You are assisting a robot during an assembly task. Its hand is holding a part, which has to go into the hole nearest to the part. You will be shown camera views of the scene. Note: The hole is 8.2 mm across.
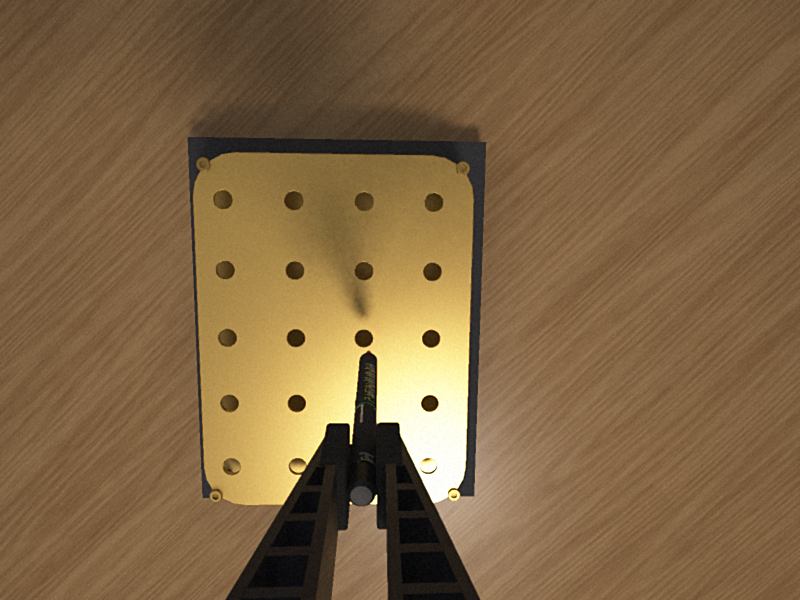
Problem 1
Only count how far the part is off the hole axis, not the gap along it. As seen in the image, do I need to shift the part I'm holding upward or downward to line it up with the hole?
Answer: upward
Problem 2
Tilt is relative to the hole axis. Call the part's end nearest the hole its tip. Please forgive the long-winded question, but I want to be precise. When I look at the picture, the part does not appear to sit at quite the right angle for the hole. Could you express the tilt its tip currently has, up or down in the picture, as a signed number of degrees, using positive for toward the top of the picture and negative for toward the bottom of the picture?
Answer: +6°
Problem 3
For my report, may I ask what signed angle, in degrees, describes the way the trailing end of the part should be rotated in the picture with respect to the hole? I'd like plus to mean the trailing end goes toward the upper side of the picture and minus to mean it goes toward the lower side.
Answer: +6°
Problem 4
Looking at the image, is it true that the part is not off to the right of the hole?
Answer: No
